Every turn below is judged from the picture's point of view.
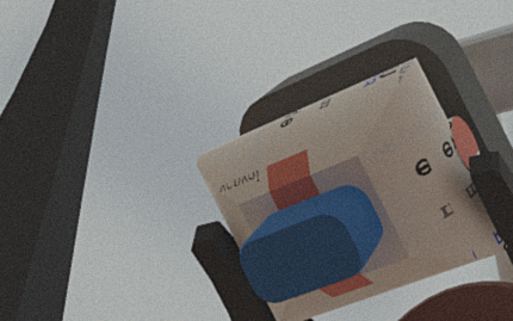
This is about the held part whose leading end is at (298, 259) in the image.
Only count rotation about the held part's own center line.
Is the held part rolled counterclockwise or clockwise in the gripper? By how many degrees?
counterclockwise, 9°
